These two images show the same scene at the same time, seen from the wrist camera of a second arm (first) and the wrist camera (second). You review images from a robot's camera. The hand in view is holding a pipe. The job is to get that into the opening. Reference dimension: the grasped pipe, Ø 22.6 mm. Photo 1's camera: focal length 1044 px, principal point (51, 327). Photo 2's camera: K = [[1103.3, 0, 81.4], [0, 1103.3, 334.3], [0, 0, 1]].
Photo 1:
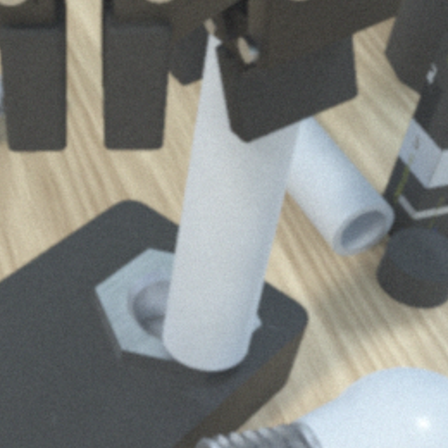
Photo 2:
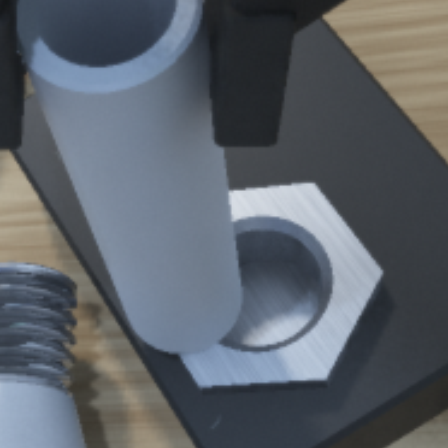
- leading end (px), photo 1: (205, 339)
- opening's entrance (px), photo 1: (177, 305)
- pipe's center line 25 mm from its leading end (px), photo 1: (219, 267)
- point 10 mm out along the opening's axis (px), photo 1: (183, 279)
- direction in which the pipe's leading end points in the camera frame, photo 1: [-0.04, 0.72, 0.69]
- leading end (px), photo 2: (183, 298)
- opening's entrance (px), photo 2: (257, 282)
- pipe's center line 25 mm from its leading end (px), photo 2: (168, 244)
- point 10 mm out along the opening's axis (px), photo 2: (251, 261)
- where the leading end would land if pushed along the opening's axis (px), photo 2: (183, 299)
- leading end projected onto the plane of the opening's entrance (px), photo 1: (204, 342)

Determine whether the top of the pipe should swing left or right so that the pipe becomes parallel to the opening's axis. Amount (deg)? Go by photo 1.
2° right

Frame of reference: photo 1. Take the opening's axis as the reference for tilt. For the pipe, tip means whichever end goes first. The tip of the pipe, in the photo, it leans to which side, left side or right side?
right

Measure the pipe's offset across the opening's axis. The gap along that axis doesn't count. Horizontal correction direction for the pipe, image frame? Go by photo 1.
left

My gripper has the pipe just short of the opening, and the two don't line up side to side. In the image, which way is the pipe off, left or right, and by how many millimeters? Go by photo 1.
Right, 9 mm

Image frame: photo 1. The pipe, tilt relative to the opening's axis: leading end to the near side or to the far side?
near side

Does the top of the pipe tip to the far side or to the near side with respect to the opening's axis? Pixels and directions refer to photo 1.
far side

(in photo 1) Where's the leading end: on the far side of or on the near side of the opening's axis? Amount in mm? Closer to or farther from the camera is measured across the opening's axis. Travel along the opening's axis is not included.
11 mm to the near side

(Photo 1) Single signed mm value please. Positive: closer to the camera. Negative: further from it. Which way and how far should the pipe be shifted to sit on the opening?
-11
